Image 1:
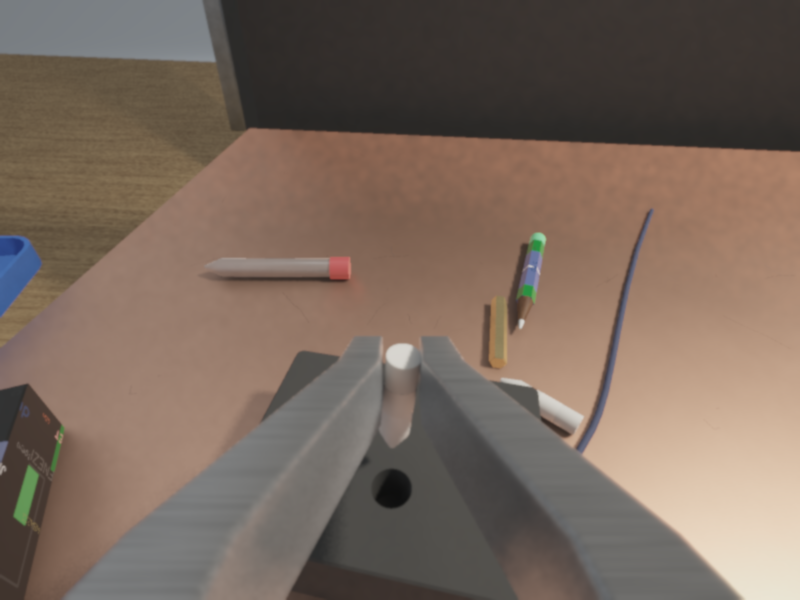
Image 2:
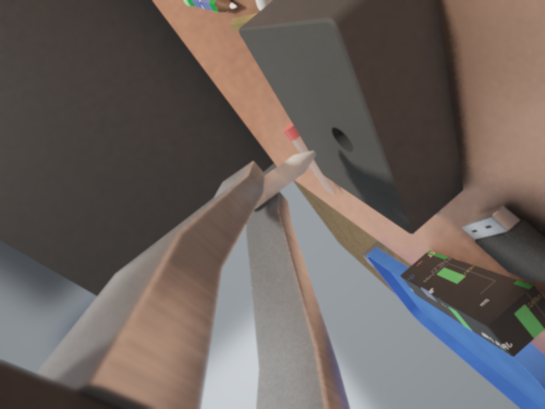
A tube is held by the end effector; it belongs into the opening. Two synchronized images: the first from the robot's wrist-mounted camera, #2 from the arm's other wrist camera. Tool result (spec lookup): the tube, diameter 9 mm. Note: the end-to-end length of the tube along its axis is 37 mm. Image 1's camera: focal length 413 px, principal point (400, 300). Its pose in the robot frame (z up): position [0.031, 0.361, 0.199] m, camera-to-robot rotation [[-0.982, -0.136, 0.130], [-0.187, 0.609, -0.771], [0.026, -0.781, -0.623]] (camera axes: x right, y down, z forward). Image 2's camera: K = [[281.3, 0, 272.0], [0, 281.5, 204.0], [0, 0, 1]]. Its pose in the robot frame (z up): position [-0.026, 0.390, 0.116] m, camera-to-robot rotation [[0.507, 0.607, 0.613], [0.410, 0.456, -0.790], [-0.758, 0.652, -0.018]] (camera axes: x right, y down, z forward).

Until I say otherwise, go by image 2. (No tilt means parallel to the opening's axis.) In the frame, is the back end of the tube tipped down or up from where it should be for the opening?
up
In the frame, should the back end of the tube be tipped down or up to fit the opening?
down
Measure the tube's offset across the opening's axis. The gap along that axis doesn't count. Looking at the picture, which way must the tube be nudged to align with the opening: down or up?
Down
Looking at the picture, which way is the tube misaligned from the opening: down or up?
Up
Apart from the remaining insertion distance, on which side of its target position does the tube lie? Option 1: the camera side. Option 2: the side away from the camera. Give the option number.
2
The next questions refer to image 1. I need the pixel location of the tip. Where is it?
(392, 444)
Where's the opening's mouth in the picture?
(391, 487)
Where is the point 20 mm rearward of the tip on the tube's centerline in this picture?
(398, 401)
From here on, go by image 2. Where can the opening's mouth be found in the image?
(342, 139)
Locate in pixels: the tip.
(314, 152)
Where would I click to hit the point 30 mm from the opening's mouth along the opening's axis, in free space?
(286, 187)
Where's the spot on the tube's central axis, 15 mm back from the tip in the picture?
(286, 173)
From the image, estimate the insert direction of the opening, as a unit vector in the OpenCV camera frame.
[0.76, -0.65, 0.02]
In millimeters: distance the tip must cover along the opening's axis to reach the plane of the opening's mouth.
10.1 mm
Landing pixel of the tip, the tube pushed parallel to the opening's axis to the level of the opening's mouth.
(332, 137)
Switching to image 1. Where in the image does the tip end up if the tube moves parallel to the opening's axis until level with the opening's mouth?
(391, 462)
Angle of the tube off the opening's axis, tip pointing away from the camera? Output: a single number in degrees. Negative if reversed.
-2
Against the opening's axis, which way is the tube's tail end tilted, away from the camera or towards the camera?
Away
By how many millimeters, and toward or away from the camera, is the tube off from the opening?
8.3 mm away from the camera.
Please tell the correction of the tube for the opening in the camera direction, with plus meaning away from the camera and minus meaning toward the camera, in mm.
-8.3 mm
